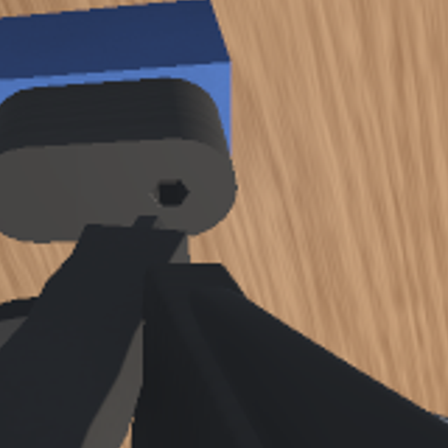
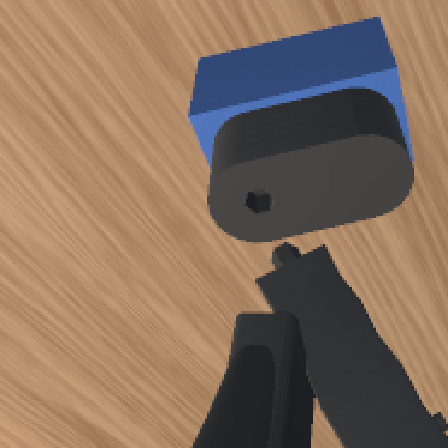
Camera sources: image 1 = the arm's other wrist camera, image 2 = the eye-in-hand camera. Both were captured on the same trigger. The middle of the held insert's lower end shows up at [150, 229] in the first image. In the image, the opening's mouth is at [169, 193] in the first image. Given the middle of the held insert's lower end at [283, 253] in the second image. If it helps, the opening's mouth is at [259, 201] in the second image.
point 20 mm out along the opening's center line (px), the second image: [258, 281]
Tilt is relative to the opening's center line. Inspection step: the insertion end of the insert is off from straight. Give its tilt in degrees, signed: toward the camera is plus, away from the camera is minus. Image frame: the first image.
-10°
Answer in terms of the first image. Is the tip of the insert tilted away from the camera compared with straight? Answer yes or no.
yes
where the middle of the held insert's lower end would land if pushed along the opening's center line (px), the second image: [282, 211]
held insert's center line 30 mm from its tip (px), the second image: [369, 402]
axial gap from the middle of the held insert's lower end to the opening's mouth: 11.1 mm
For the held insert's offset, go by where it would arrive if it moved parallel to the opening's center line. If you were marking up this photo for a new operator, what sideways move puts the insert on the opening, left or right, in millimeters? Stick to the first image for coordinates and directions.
Right, 2.7 mm
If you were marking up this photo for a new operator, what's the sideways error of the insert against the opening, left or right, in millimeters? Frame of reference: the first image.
Left, 2.7 mm
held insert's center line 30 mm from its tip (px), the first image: [56, 398]
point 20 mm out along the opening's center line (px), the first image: [184, 300]
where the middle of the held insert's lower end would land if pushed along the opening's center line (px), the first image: [145, 176]
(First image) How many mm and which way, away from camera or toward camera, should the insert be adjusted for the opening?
2.9 mm away from the camera.
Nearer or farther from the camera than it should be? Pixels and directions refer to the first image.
nearer
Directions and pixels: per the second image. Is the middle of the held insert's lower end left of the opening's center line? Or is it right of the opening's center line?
right
